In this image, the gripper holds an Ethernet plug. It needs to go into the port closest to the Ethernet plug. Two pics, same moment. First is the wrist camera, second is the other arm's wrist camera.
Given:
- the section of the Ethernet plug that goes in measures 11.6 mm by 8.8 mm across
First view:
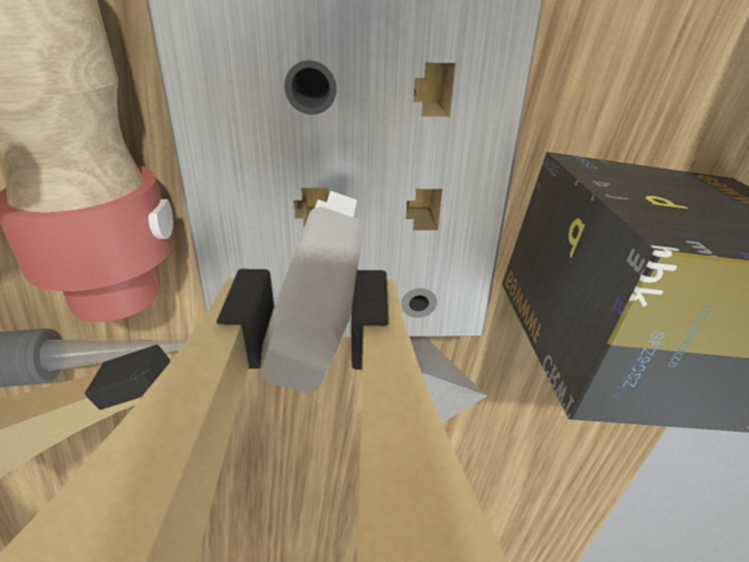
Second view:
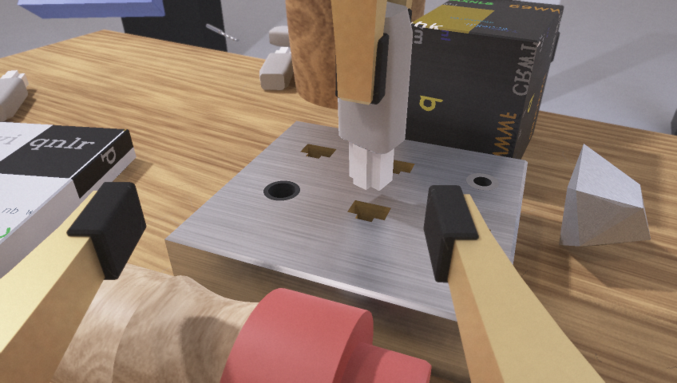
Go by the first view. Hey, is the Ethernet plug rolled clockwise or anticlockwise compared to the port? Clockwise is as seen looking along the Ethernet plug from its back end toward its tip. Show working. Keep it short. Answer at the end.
Across its tip, its midline runs from (319, 209) to (353, 221)
Matched to the port, that would run from (319, 214) to (354, 216)
So it's rolled about 18° clockwise
So: clockwise
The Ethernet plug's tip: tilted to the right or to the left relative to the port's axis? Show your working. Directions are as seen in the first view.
Tip at (336, 215)
50 mm back along its center line: (300, 349)
If it were straight, that would be at (331, 345)
The difference has a component of 31.0 px to the left
At about 6.21 px/mm, that's 31.0 / 6.21 = 5.0 mm
Its back end leans asin(5.0 / 50) = 6° that way, so its tip points to the right
So: right
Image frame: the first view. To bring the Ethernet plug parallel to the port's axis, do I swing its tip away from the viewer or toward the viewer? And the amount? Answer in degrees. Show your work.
Tip at (336, 215)
50 mm back along its center line: (300, 349)
If it were straight, that would be at (331, 345)
The difference has a component of 7.2 px away from the viewer
At about 4.78 px/mm, that's 7.2 / 4.78 = 1.5 mm
Its back end leans asin(1.5 / 50) = 2° that way, so its tip points toward the viewer
So: 2 degrees away
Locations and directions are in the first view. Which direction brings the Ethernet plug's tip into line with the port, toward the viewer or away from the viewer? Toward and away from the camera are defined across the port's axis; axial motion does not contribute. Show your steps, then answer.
The first view: tip at (336, 215), port at (315, 209)
The second view: tip at (370, 178), port at (369, 209)
Let g be the gap along the axis, d the offset away from the first view's camera, and s the offset to the right in the first view
s ≈ 5.5 mm
In the first view it looks 0.7 mm out along the axis: 0.41 g + 0.91 d - 0.05 s = 0.7
In the second view it looks 9.6 mm out along the axis: 0.82 g - 0.23 d + 0.53 s = 9.6
Solving: g = 7.5 mm, d = -2.3 mm
So: away
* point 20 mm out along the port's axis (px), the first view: (311, 245)
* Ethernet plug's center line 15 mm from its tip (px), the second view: (371, 137)
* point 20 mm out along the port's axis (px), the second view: (371, 152)
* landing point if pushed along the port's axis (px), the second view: (369, 199)
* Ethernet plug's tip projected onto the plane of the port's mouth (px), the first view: (337, 203)
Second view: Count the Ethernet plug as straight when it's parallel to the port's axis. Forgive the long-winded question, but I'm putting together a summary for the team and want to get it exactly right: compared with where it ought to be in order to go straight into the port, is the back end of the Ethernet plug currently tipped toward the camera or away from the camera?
Toward
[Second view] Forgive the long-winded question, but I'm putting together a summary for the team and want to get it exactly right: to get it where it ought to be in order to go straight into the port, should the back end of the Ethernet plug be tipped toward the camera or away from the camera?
Away
